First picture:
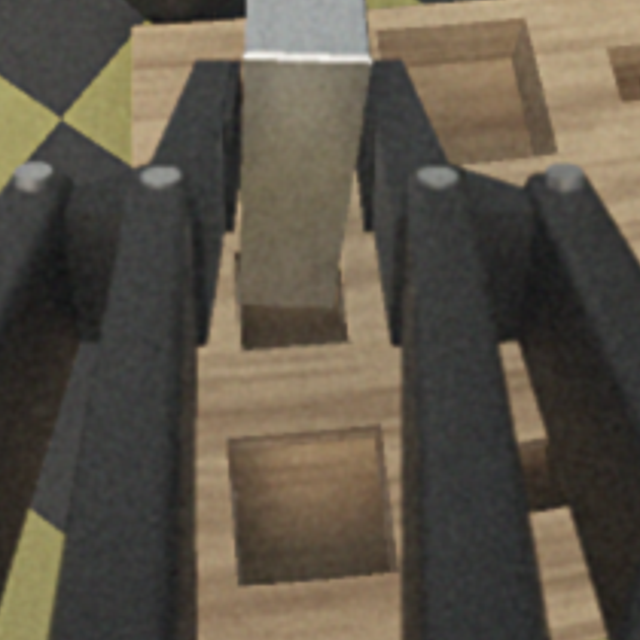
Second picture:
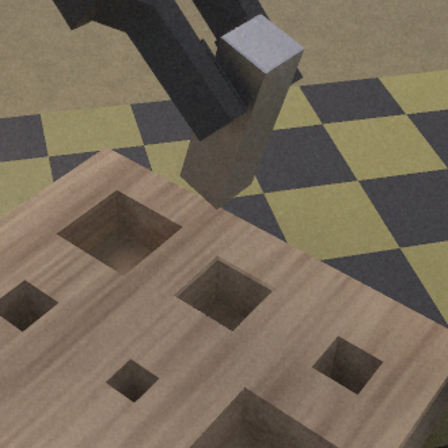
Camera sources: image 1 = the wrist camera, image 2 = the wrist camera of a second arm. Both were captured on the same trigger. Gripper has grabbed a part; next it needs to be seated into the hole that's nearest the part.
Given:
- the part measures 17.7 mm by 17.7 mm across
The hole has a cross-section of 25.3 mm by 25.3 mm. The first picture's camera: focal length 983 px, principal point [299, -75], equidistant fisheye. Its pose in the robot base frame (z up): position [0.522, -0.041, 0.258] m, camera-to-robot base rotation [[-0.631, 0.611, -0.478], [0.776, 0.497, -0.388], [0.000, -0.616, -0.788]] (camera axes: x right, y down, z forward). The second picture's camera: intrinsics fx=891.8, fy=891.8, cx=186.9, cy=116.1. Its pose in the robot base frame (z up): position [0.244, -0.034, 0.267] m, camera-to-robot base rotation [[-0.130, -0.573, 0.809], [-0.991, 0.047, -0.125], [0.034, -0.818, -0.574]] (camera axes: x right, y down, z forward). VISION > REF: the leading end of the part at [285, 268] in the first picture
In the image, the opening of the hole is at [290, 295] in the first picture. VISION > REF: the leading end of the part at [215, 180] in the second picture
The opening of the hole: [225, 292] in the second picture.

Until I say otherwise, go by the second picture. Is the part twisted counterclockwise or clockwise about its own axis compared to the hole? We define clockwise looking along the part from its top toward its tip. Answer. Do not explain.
Clockwise

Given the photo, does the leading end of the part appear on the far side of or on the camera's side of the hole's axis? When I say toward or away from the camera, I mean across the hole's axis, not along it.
Far side

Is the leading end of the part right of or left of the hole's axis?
Left

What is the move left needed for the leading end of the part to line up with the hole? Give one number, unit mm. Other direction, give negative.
-6

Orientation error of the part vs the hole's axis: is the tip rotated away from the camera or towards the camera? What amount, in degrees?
12.3 degrees away

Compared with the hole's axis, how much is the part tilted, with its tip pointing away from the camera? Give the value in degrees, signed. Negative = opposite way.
12.3

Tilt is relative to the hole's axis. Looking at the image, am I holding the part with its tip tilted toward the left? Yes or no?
Yes

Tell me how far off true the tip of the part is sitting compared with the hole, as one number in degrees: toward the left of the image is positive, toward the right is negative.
9.7°

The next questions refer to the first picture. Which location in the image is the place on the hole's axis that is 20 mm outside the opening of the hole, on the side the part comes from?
[290, 270]

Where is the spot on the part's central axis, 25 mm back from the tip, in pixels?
[292, 190]

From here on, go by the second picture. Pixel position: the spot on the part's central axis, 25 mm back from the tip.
[231, 134]

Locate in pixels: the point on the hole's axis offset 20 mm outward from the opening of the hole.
[228, 252]

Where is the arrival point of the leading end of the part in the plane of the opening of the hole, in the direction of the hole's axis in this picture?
[208, 279]

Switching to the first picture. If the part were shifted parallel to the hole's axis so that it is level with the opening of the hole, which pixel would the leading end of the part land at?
[288, 329]

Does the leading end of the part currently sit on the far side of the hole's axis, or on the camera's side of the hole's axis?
Camera's side
